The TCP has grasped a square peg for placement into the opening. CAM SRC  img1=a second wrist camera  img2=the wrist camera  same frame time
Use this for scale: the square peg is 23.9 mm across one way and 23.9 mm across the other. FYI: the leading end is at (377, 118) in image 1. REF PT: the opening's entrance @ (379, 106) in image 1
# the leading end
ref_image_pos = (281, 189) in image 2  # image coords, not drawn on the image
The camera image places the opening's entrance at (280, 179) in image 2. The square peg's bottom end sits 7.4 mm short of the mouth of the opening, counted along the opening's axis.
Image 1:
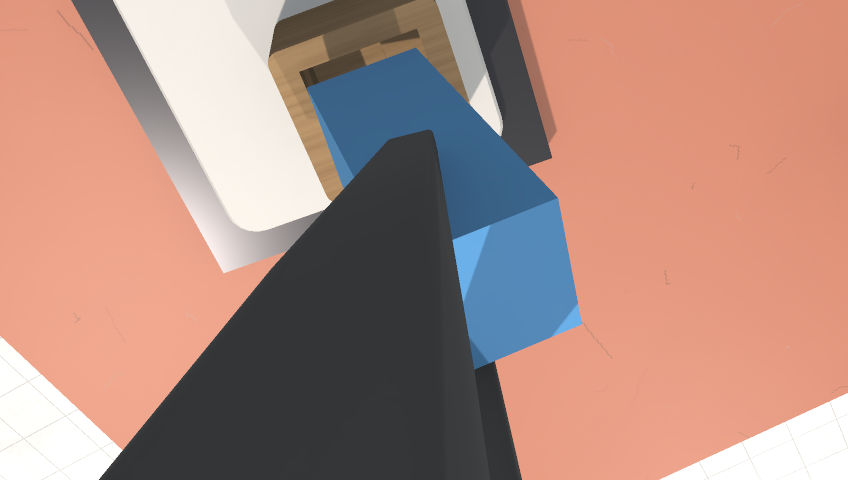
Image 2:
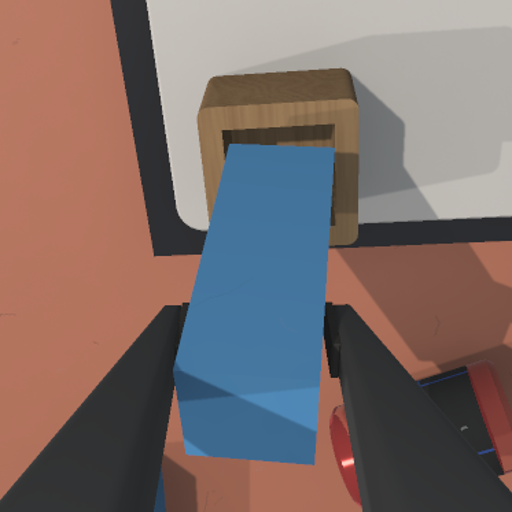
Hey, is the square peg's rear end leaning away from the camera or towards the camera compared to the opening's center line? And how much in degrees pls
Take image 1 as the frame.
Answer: Away, 2 degrees

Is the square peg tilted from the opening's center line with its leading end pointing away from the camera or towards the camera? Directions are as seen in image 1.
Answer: Towards

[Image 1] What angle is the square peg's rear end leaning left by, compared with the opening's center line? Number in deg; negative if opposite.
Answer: -11

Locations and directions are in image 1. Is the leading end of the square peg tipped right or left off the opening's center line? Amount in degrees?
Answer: Left, 11 degrees

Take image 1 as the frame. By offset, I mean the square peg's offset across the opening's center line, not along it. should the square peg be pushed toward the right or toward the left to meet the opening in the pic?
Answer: toward the right

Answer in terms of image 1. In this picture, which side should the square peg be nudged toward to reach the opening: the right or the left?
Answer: It should be nudged toward the right.

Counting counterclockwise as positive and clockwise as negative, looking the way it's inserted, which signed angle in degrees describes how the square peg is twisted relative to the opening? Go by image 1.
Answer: -4°

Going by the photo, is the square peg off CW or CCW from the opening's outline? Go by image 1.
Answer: It's off 4° CW.

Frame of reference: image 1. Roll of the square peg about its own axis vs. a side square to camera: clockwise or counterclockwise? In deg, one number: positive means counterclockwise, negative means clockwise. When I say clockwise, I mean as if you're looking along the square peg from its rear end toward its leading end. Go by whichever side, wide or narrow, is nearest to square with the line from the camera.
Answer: -15
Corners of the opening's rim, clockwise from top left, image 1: (298, 71), (416, 28), (455, 138), (344, 177)
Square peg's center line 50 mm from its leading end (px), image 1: (454, 232)
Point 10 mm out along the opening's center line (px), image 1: (382, 123)
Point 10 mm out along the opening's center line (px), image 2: (280, 197)
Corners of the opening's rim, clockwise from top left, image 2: (221, 130), (334, 123), (335, 225), (231, 230)
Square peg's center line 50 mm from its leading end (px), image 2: (259, 341)
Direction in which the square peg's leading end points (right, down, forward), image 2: [0.12, -0.71, 0.69]
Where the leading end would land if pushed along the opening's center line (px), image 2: (281, 177)
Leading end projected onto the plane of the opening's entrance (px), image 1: (376, 106)
